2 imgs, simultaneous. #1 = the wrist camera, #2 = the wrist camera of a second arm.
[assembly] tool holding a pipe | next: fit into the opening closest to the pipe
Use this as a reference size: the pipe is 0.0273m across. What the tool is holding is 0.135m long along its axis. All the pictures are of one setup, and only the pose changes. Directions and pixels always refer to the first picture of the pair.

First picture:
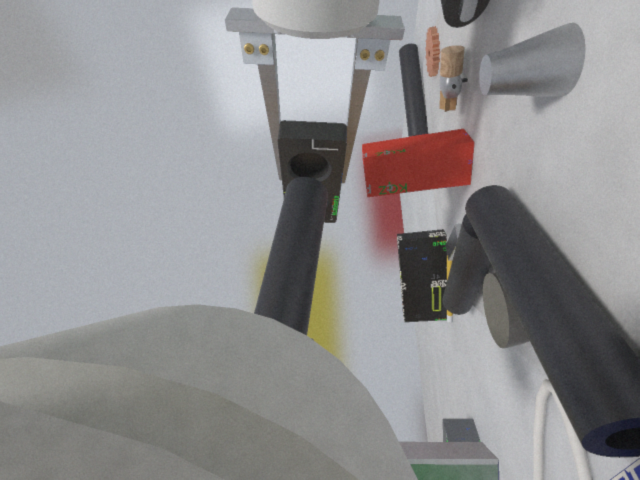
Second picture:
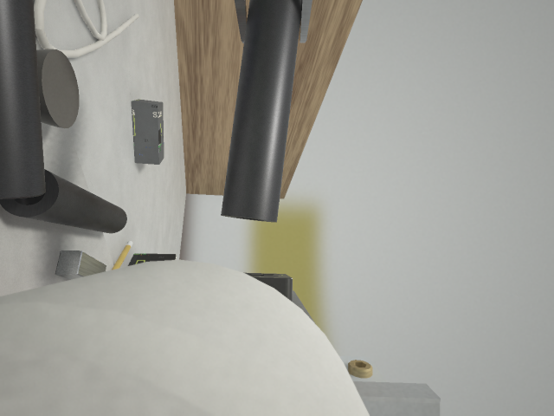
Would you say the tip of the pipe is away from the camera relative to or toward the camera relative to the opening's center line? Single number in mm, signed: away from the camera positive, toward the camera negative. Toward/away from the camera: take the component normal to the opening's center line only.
-6.8
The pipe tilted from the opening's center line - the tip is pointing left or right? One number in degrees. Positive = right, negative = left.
5
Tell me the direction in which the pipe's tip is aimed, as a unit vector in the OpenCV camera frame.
[0.12, -0.79, 0.60]

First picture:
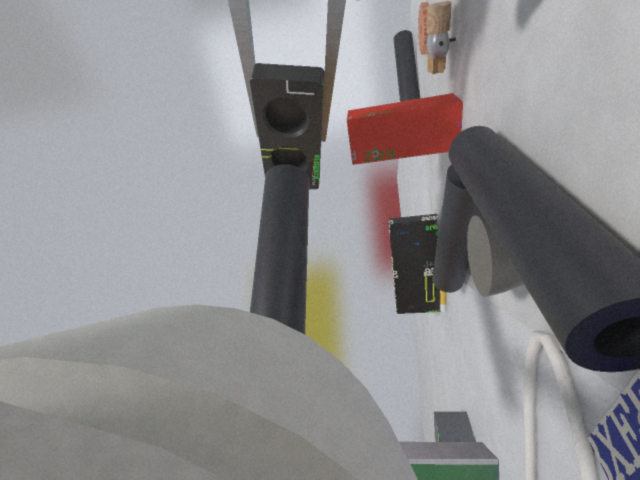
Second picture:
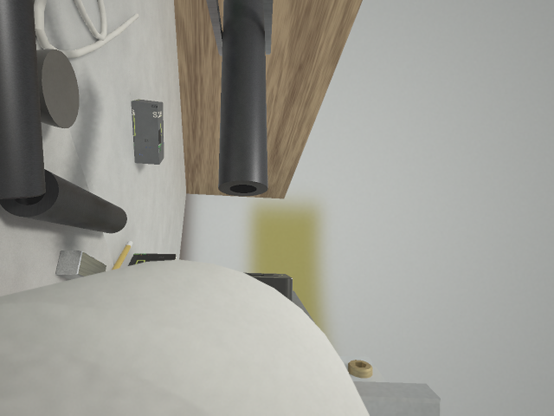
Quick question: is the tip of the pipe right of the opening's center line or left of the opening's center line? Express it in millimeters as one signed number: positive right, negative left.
7.2
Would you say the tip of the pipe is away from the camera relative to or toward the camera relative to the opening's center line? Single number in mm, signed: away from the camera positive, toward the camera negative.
7.7
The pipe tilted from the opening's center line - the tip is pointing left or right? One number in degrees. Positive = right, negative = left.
-3
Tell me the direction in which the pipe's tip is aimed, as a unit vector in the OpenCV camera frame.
[0.01, -0.87, 0.50]

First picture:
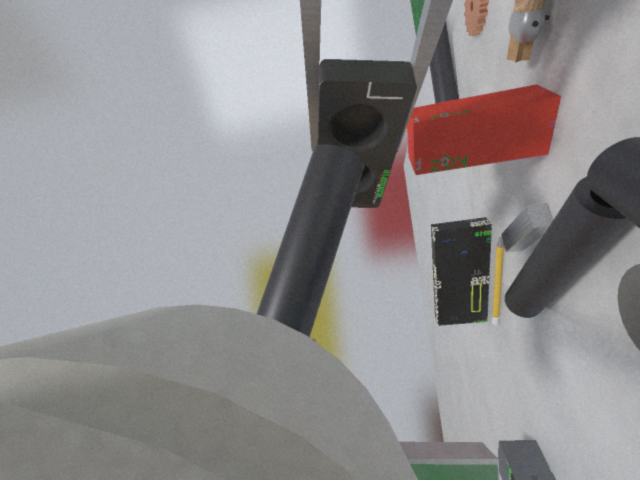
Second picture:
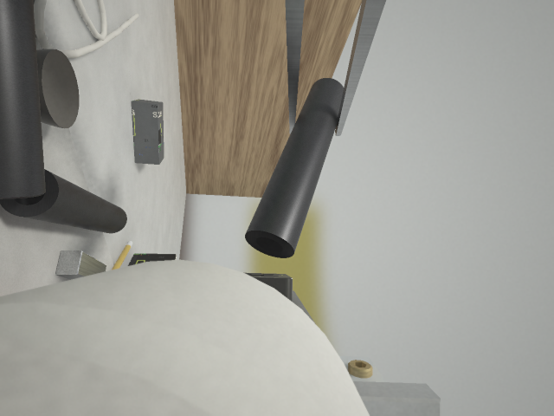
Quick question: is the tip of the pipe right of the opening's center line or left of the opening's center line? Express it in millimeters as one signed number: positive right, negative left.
-10.5
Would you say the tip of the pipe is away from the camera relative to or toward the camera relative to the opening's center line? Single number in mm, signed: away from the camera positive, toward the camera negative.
3.8
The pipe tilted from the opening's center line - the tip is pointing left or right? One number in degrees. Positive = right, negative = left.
20
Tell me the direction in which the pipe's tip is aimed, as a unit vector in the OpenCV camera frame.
[0.31, -0.94, 0.15]

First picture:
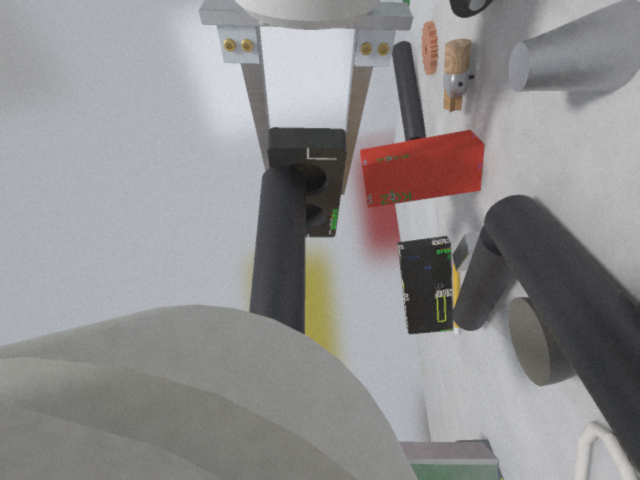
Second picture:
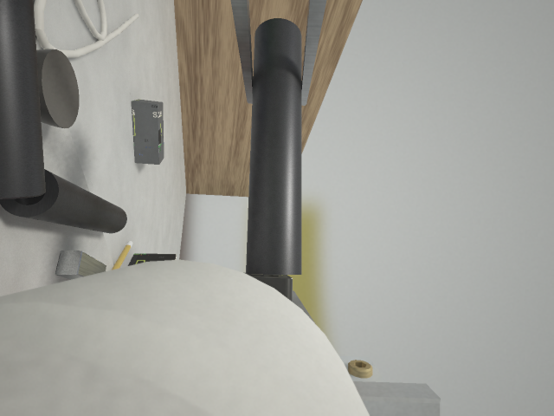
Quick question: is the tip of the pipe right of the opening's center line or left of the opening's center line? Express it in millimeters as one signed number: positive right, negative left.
-12.7
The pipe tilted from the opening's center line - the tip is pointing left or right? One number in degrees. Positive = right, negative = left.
-1
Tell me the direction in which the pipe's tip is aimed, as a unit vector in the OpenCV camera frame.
[-0.02, -0.86, 0.51]
